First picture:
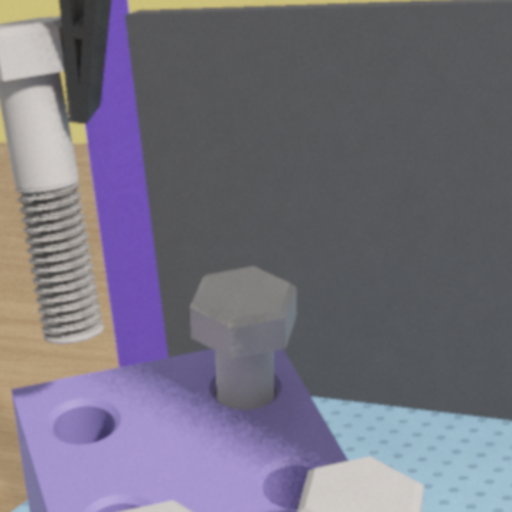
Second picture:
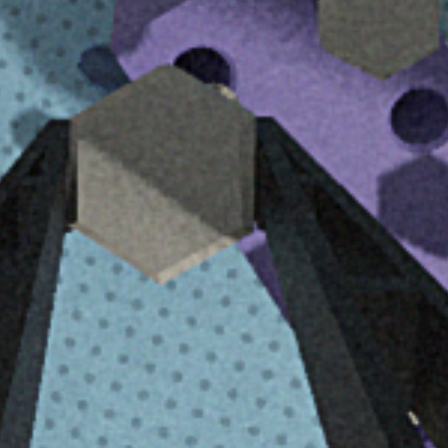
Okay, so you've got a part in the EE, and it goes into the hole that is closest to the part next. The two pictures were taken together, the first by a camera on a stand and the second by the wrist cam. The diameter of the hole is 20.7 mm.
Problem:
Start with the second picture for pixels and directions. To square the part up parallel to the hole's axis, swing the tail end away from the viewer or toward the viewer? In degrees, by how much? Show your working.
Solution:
Tip at (210, 117)
50 mm back along its center line: (190, 139)
If it were straight, that would be at (230, 201)
The difference has a component of 63.9 px toward the viewer
At about 4.19 px/mm, that's 63.9 / 4.19 = 15.3 mm
Its tail end leans asin(15.3 / 50) = 18° that way, so its tip points away from the viewer
=> away, 18°
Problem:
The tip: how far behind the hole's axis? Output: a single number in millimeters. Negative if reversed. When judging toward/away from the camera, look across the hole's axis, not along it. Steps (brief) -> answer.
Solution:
The second picture: tip at (210, 117), hole at (200, 78)
The first picture: tip at (73, 334), hole at (83, 420)
Let g be the gap along the axis, d the offset away from the second picture's camera, and s the offset to the right in the second picture
s ≈ 0.0 mm
In the second picture it looks 11.2 mm out along the axis: 0.33 g + 0.94 d = 11.2
In the first picture it looks 27.4 mm out along the axis: 0.78 g - 0.61 d - 0.1 s = 27.4
Solving: g = 34.9 mm, d = -0.3 mm
=> -0.3
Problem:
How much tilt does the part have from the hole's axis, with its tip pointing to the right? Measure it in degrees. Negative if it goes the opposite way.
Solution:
6
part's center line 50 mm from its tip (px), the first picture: (46, 178)
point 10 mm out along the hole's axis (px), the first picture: (80, 396)
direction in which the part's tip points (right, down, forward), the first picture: [0.14, 0.94, 0.33]
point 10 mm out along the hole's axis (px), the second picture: (203, 88)
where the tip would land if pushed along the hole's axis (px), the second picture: (200, 77)
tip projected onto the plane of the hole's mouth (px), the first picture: (83, 420)
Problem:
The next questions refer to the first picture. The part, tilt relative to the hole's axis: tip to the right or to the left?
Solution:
right
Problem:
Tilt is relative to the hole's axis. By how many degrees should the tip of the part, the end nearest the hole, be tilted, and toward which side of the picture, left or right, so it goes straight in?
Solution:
3° to the left
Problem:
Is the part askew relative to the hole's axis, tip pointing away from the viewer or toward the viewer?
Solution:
toward
